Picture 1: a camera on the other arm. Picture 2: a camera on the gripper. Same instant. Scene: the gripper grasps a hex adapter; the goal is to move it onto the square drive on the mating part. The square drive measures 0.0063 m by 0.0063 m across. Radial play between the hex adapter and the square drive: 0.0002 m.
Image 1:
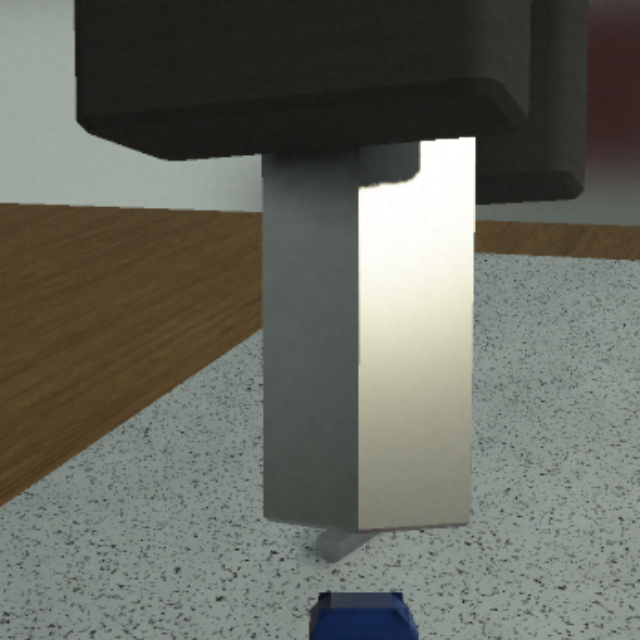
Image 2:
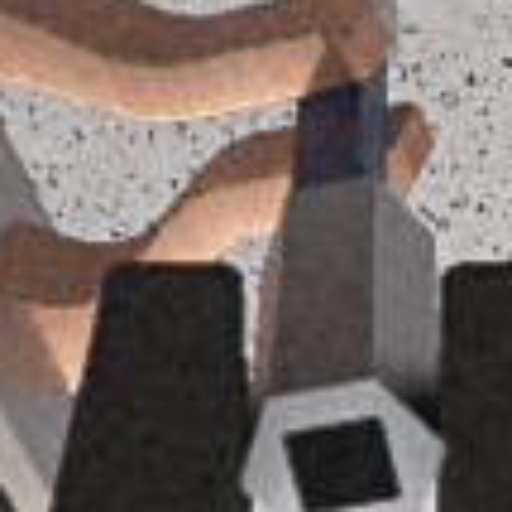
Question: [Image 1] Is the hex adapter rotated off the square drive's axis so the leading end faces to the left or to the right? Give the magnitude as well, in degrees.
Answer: 0°

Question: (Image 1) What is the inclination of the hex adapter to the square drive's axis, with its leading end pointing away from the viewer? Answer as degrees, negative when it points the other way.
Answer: 0

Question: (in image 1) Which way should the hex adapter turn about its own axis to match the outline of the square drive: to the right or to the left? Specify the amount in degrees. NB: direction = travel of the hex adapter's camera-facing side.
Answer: 9° right

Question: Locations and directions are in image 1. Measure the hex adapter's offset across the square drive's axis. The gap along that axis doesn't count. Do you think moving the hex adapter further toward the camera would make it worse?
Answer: No
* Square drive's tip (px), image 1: (362, 600)
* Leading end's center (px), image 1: (371, 515)
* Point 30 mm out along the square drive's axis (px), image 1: (363, 90)
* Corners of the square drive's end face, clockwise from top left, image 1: (319, 589), (401, 589), (408, 611), (319, 611)
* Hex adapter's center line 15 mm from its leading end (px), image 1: (372, 264)
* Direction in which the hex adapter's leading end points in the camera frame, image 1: [0.00, 1.00, 0.08]
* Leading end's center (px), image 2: (347, 249)
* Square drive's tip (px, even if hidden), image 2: (338, 215)
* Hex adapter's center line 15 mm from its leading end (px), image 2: (345, 350)
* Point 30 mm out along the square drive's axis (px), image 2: (331, 423)
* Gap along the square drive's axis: 5.1 mm
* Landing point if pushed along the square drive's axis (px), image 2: (348, 219)
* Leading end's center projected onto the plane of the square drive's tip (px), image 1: (371, 597)
